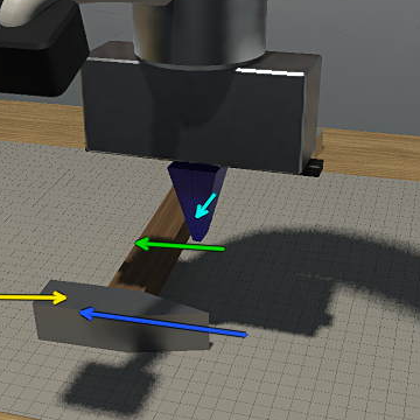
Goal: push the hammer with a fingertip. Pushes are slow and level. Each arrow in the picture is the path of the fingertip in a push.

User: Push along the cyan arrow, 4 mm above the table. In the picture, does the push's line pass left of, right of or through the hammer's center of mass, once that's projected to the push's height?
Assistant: Through it

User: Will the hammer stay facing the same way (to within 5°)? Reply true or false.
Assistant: true
